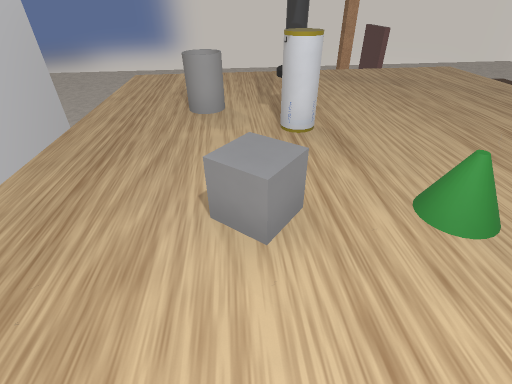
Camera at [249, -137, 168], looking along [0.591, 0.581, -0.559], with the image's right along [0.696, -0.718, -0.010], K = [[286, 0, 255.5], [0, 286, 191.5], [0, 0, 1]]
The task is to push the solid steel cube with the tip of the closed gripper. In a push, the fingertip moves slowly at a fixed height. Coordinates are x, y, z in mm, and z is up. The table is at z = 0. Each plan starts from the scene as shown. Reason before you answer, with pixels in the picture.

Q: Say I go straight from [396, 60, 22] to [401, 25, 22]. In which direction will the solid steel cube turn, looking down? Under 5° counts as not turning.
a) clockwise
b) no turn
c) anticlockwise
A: Center of mass: [257, 184]
Path: [217, 178] to [246, 189]
The line of the push goes through the center of mass.
That leaves almost no lever to turn it.
Answer: b

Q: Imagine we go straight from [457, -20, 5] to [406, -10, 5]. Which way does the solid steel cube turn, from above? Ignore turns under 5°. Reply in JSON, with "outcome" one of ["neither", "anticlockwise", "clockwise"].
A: Center of mass: [257, 184]
Path: [319, 197] to [278, 216]
Looking along the push, its line passes 22 mm left of the center of mass.
Pushing on the left turns it clockwise.
Answer: {"outcome": "clockwise"}

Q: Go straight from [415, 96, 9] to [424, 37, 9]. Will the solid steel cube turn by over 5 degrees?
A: Center of mass: [257, 184]
Path: [212, 169] to [254, 185]
Looking along the push, its line passes 24 mm left of the center of mass.
Pushing on the left turns it clockwise.
Answer: Yes.
